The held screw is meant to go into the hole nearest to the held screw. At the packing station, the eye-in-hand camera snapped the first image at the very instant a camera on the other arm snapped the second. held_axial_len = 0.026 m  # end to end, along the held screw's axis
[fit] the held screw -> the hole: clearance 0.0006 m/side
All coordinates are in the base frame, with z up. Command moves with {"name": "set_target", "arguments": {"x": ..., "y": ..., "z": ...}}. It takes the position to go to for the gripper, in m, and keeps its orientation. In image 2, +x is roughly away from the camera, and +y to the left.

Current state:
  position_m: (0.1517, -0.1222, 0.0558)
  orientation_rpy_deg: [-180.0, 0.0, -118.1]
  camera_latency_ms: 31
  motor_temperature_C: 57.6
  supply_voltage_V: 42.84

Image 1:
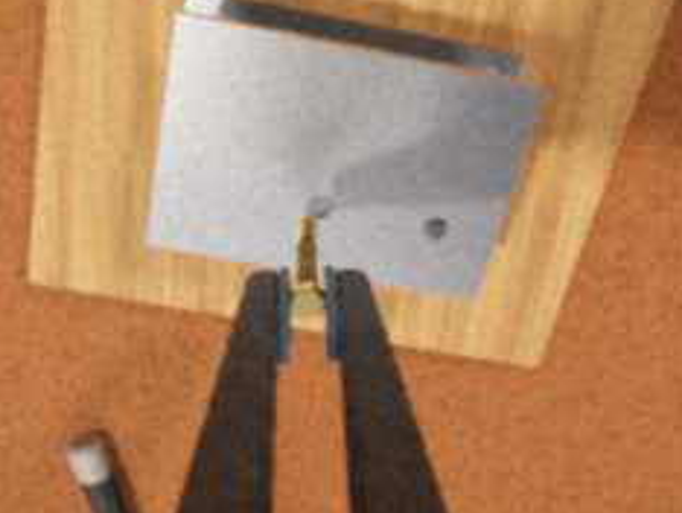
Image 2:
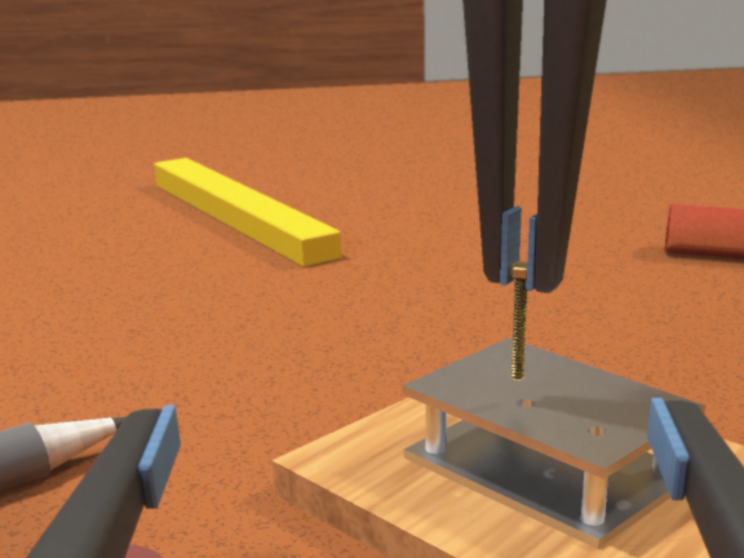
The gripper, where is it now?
(0.1517, -0.1222, 0.0558)
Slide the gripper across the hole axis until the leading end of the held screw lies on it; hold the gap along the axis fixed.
{"name": "set_target", "arguments": {"x": 0.1508, "y": -0.1241, "z": 0.0558}}
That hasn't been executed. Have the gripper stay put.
{"name": "set_target", "arguments": {"x": 0.1517, "y": -0.1222, "z": 0.0558}}
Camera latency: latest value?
31 ms
